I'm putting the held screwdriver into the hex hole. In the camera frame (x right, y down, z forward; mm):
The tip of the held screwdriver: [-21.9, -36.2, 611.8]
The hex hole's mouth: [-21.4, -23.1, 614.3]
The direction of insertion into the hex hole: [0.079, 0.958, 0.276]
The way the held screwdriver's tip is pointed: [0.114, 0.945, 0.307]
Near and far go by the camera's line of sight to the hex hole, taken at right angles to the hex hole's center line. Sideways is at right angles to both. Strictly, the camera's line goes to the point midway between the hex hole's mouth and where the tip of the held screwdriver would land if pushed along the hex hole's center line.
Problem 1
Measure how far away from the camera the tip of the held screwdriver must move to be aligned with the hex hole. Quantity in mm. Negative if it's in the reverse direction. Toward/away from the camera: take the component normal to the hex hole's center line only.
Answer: -1.2
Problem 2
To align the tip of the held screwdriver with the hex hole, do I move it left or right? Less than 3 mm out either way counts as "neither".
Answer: neither
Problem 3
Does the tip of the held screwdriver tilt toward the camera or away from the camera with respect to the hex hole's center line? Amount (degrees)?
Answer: Away, 2 degrees
